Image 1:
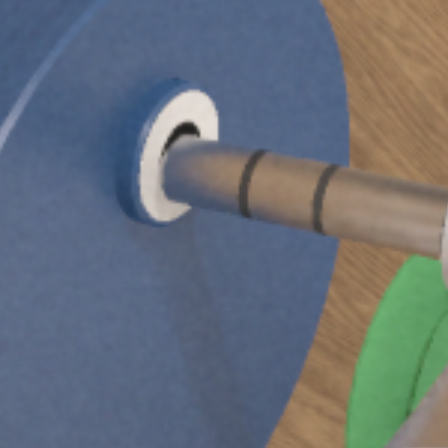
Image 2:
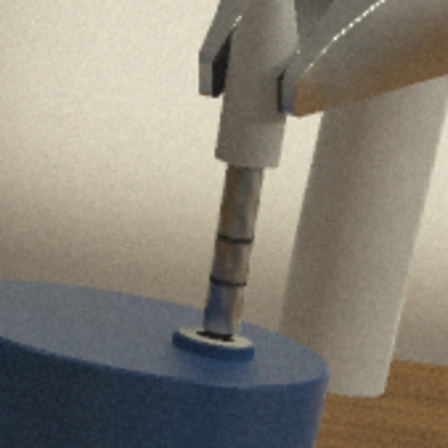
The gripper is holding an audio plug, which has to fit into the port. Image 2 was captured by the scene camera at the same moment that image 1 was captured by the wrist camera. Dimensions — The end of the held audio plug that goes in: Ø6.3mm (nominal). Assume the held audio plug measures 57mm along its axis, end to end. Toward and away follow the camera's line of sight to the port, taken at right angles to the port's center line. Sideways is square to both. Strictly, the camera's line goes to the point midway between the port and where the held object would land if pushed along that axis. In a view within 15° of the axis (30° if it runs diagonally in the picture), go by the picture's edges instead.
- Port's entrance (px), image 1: (180, 155)
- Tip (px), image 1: (171, 166)
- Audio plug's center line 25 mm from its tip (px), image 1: (412, 216)
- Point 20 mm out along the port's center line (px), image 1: (359, 204)
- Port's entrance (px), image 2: (215, 336)
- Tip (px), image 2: (219, 333)
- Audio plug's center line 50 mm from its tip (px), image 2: (265, 41)
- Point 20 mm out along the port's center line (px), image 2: (237, 220)
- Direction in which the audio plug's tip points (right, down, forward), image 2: [-0.14, 0.95, 0.27]
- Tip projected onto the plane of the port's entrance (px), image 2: (219, 335)
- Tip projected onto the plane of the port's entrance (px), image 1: (168, 165)

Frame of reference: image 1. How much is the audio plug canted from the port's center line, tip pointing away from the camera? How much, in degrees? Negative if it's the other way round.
-4

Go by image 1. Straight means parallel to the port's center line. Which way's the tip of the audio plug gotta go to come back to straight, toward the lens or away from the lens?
Away

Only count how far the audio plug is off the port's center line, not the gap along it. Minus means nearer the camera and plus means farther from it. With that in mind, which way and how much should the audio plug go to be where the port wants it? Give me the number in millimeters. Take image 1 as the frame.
+1.5 mm

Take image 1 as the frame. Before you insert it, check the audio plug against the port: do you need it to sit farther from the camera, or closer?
Farther

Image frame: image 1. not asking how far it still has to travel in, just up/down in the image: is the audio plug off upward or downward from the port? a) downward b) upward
a

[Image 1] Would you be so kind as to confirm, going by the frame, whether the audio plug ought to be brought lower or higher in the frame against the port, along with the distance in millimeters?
Higher, 1.2 mm

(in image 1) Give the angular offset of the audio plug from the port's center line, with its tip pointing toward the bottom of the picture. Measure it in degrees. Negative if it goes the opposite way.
3

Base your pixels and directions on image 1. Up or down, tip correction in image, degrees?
Up 3°

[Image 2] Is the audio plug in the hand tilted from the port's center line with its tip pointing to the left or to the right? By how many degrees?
Right, 2°

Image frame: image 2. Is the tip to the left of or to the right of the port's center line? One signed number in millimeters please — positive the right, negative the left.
0.7

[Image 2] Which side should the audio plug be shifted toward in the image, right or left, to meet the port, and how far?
Left, 0.7 mm
